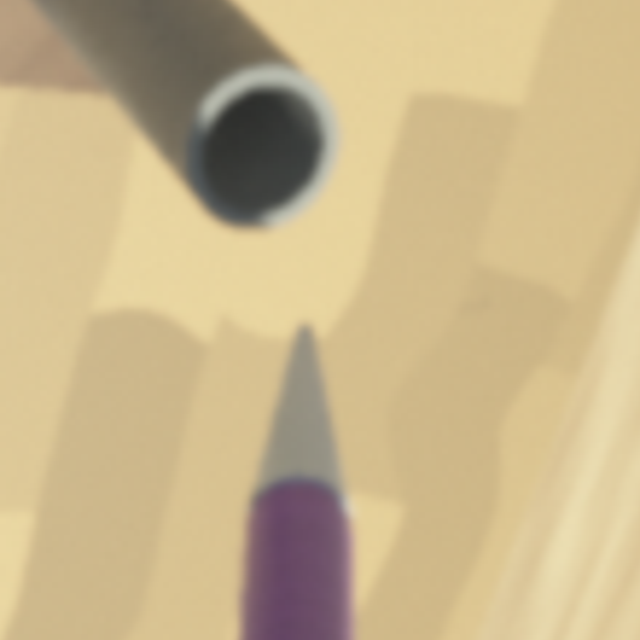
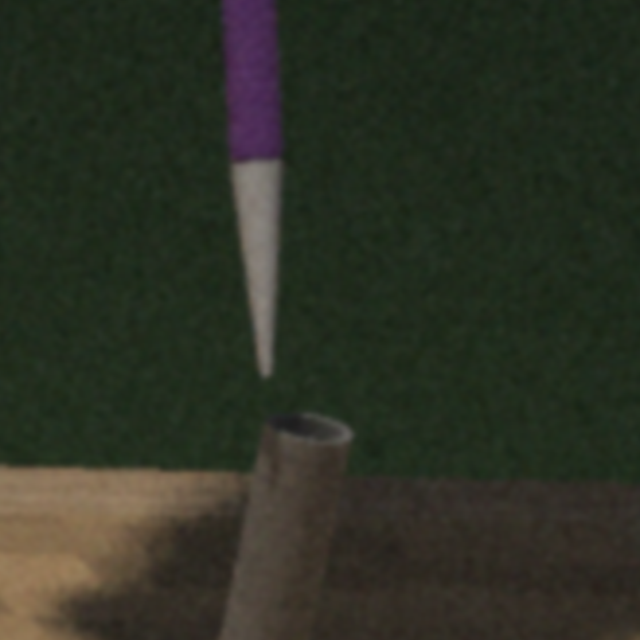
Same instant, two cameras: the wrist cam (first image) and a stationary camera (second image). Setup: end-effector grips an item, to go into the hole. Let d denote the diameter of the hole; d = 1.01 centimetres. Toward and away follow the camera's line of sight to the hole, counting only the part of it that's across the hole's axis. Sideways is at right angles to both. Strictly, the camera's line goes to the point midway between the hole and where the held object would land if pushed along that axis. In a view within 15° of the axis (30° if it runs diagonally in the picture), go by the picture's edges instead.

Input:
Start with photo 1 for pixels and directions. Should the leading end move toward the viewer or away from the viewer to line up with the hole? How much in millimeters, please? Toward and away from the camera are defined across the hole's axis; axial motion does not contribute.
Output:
Toward, 8.3 mm
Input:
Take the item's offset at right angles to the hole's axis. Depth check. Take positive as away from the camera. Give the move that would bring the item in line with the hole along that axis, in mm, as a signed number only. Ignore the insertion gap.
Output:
-8.3
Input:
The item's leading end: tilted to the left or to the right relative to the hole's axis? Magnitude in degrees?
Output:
Right, 16.0°
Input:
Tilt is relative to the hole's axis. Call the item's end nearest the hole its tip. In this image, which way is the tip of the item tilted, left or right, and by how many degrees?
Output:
Right, 16.0 degrees
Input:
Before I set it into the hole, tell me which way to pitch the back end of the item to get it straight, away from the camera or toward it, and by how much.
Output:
Away from the camera by 14.9°
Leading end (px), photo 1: (304, 331)
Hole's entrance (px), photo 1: (263, 150)
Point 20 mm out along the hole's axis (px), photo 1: (362, 259)
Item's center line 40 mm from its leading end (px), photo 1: (296, 606)
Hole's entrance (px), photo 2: (309, 428)
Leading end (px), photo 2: (266, 375)
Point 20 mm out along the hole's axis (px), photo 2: (337, 294)
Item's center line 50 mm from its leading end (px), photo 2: (249, 13)
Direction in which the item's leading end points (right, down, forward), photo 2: [0.07, 0.99, 0.15]
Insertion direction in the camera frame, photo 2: [-0.11, 0.88, 0.46]
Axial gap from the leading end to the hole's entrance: 8.9 mm
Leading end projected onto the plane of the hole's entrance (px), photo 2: (254, 435)
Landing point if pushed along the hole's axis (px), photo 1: (264, 283)
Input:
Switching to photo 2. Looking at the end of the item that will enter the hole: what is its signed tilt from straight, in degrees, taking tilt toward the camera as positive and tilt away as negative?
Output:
16.5°
